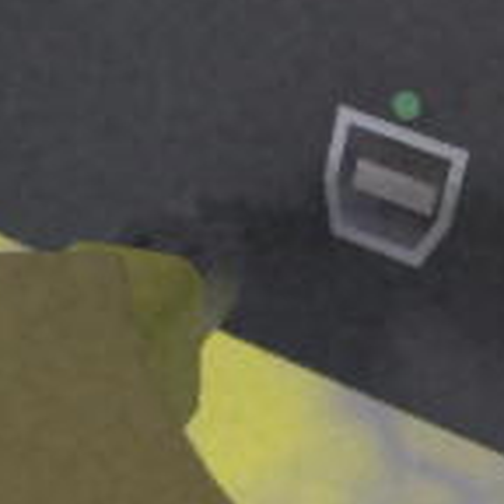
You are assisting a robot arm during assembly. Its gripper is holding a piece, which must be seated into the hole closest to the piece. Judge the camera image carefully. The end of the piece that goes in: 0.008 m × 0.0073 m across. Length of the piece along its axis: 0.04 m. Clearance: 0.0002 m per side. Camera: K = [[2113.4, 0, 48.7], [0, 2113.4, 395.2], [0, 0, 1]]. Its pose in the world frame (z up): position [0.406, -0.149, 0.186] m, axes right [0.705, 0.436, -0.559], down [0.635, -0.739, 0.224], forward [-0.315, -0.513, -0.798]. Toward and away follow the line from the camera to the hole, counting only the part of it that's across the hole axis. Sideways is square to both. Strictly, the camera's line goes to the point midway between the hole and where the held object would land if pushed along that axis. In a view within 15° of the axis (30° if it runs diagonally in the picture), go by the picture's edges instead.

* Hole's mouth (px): (389, 189)
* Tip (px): (194, 262)
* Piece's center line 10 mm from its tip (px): (144, 317)
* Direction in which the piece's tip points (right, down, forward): [0.41, -0.44, 0.80]
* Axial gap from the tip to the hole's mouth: 6.1 mm
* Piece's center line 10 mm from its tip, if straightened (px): (119, 302)
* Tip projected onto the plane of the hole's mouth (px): (237, 239)
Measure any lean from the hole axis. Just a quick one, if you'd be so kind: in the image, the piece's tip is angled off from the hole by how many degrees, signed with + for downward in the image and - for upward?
-10°
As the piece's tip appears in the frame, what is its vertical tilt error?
Tip tilted up
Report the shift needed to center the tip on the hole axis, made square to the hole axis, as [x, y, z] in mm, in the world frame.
[8.1, 11.2, 1.0]
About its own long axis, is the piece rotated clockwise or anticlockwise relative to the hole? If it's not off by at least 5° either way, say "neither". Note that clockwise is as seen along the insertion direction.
Anticlockwise
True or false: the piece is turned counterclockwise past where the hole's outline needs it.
True
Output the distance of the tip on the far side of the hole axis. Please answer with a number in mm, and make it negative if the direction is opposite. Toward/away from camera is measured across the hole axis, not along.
13.7
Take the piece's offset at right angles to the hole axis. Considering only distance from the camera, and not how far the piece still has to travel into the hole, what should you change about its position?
Move it closer to the camera
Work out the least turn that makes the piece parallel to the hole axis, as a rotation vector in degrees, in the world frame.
[1, -12, -1]
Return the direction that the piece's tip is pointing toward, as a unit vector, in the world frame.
[-0.25, 0.09, -0.97]
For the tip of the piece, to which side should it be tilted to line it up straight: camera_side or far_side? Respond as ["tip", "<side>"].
["tip", "camera_side"]
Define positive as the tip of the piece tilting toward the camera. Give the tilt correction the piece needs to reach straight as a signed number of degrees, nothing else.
7
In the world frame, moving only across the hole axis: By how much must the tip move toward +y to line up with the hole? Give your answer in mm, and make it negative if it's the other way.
11.2
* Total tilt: 12°
